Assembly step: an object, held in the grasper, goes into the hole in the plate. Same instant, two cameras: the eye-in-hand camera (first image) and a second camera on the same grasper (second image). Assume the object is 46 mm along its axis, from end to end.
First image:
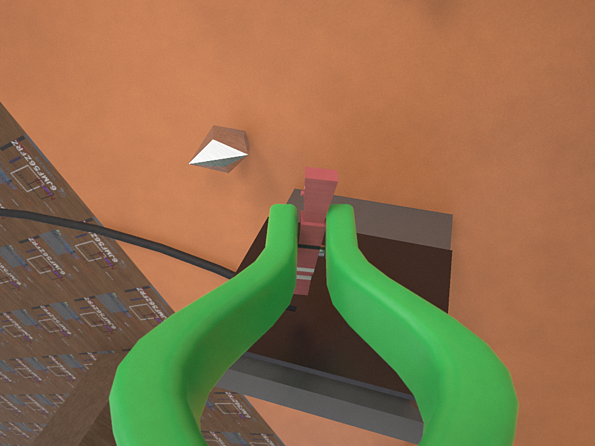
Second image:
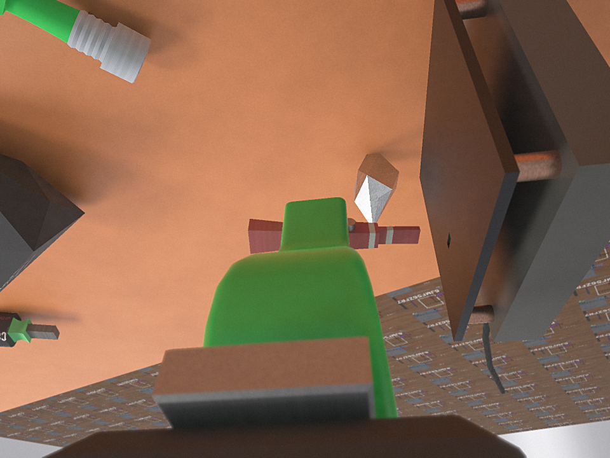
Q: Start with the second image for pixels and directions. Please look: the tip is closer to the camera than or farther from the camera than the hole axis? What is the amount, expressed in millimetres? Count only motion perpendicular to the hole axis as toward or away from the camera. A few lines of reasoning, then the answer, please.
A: The second image: tip at (418, 235), hole at (448, 240)
The first image: tip at (300, 292), hole at (288, 307)
Let g be the gap along the axis, d the offset away from the second image's camera, and s the offset downward in the second image
s ≈ -2.3 mm
In the second image it looks 7.6 mm out along the axis: 0.98 g + 0.19 d = 7.6
In the first image it looks 4.0 mm across the axis (right is positive): -0.6 d - 0.8 s = 4.0
Solving: g = 8.5 mm, d = -3.6 mm
Answer: Closer, 3.6 mm
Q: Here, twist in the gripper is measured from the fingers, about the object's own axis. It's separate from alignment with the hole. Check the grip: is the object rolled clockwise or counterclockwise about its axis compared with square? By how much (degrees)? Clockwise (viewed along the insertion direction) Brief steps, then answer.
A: Across its tip, its midline runs from (417, 241) to (420, 228)
Square in the fingers, that would run from (417, 241) to (420, 228)
So it's rolled about 0°
Answer: 0°
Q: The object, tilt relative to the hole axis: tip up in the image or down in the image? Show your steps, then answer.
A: Tip at (418, 235)
30 mm back along its center line: (308, 235)
If it were straight, that would be at (309, 244)
The difference has a component of 8.7 px up in the image
At about 3.64 px/mm, that's 8.7 / 3.64 = 2.4 mm
Its rear end leans asin(2.4 / 30) = 5° that way, so its tip points down in the image
Answer: Down
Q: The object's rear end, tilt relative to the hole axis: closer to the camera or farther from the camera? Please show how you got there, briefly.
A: If it were straight, the object would be seen about 83° from end-on
It's seen about 76° from end-on
Its rear end leans 83 - 76 = 7° closer to the camera, so its tip points farther from the camera
Answer: Closer
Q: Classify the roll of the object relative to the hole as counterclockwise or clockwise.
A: Counterclockwise
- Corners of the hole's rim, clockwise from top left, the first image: (281, 303), (297, 306), (295, 311), (279, 308)
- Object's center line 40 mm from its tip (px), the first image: (318, 192)
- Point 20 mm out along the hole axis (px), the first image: (286, 263)
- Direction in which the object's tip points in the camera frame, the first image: [-0.11, 0.76, 0.64]
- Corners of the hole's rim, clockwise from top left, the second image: (449, 231), (450, 238), (448, 249), (447, 242)
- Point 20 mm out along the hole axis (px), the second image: (376, 247)
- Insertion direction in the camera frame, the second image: [0.99, -0.09, -0.11]
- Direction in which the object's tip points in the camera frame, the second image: [1.00, -0.01, 0.00]
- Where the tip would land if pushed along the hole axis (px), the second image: (450, 232)
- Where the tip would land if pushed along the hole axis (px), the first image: (300, 310)
